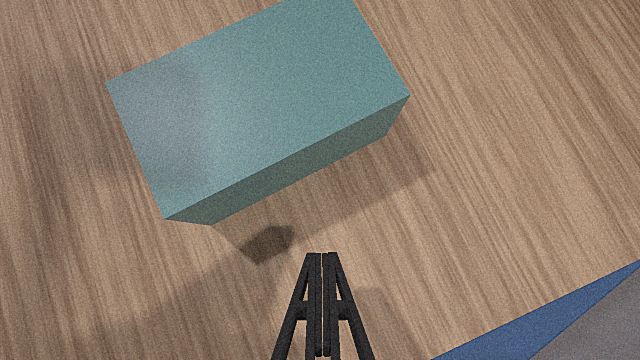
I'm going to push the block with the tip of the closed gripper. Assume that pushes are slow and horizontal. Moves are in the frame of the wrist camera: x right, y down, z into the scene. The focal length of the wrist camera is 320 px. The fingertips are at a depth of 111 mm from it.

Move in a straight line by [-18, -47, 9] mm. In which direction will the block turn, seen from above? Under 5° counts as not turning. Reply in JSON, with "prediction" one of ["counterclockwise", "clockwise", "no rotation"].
{"prediction": "no rotation"}

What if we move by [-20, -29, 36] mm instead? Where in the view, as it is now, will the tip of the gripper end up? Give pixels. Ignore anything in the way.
[276, 174]

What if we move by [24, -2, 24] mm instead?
[377, 240]

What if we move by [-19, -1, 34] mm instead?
[280, 237]
